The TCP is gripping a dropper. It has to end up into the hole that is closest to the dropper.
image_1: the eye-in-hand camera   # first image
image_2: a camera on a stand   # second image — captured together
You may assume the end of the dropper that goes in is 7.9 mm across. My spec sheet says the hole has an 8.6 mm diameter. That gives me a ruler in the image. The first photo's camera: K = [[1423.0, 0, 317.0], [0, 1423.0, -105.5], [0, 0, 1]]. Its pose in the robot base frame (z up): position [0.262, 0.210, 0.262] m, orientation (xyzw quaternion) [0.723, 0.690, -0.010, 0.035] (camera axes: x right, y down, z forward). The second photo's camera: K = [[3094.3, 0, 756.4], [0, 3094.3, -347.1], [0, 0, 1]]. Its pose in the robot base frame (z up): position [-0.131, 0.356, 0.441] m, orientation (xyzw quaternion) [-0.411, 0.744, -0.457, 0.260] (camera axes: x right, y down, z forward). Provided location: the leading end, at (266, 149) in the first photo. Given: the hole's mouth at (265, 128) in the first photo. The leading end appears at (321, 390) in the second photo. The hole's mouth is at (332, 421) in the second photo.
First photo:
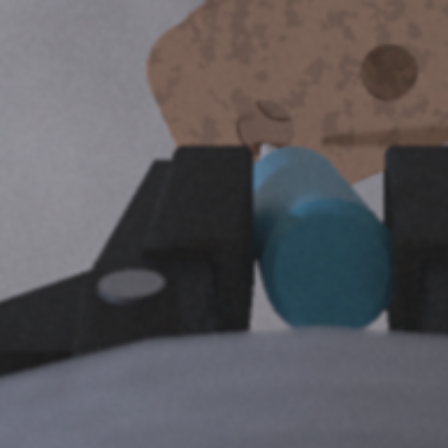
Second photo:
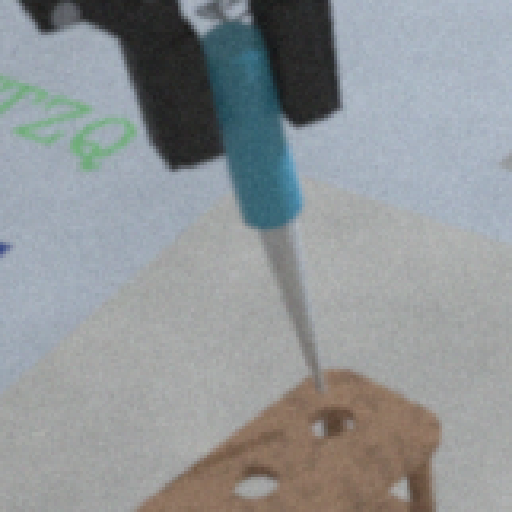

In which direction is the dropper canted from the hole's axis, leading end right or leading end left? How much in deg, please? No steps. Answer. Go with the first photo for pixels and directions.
Left, 9.0°

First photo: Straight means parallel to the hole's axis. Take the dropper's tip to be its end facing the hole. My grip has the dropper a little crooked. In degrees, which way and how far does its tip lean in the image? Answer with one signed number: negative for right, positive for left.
9.0°

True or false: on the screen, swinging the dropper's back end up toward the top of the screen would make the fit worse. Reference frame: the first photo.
True

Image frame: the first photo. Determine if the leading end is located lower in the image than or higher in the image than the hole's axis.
Lower

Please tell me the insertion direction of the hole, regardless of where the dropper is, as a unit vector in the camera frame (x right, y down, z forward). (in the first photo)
[0.06, -0.04, 1.00]

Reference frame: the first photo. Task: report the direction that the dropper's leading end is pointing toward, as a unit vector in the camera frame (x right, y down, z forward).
[-0.09, 0.07, 0.99]

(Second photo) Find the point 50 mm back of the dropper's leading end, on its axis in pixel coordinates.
(271, 204)

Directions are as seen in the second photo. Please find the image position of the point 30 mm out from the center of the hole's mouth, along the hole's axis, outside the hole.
(320, 293)

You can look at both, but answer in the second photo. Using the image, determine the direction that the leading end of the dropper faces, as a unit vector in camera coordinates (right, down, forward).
[0.10, 0.80, 0.59]

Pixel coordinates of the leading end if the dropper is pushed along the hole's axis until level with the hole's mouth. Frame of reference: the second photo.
(324, 417)

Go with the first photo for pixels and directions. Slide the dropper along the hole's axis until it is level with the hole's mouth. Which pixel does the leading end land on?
(270, 140)

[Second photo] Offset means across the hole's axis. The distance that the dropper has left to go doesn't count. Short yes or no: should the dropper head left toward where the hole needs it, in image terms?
No
